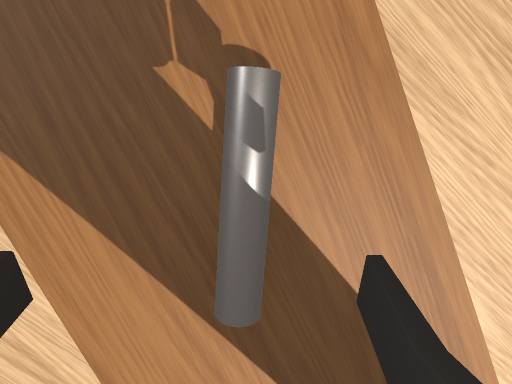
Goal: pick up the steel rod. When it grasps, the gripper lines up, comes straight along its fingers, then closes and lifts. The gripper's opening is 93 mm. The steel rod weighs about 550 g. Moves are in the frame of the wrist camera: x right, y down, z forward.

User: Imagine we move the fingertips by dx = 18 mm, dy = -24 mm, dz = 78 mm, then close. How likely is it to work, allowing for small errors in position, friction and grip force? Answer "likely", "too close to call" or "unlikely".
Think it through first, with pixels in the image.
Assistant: Open fingertips: [169, 191] and [345, 193]
Their height above the table: 12 mm
Way in: clear.
The fingers overlap it by 17 mm from their tips.
Width at the pads: 26 mm
Once gripped, the pads press on it head-on.
Weight: about 550 g
Center of mass: [245, 202]
The pads can hold that.
Answer: likely

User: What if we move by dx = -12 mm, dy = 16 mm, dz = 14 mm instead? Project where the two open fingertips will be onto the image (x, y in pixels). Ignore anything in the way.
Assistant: [20, 315] and [310, 317]

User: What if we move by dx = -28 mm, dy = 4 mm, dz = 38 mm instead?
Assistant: [25, 261] and [259, 263]

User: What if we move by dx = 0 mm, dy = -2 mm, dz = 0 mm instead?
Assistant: [23, 270] and [361, 273]
